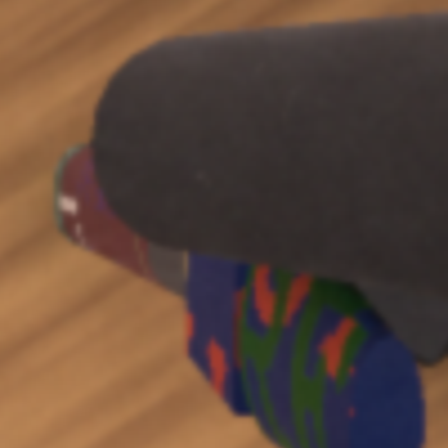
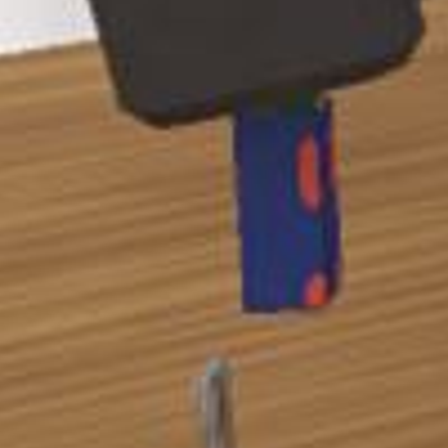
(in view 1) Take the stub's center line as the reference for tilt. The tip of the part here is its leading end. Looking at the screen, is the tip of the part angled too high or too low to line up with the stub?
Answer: Too high

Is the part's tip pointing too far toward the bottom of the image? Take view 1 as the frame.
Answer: No

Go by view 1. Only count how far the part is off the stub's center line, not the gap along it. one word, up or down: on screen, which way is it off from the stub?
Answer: down

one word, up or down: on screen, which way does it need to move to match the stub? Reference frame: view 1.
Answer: up

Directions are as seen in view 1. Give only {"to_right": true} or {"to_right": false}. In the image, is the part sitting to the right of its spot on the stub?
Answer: {"to_right": false}

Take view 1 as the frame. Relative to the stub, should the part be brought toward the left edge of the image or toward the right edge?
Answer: It should be brought toward the right edge.

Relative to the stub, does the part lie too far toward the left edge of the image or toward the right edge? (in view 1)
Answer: It lies too far toward the left edge.
